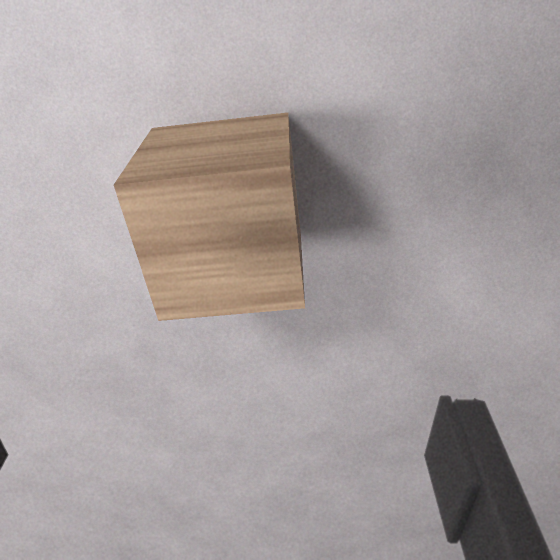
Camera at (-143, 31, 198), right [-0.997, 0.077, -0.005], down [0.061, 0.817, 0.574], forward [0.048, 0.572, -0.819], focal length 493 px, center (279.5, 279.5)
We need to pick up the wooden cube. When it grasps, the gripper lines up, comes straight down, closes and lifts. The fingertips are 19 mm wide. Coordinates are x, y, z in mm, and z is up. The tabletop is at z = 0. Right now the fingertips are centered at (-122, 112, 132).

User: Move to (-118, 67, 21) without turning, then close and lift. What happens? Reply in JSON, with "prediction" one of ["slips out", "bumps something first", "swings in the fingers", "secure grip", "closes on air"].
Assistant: {"prediction": "closes on air"}
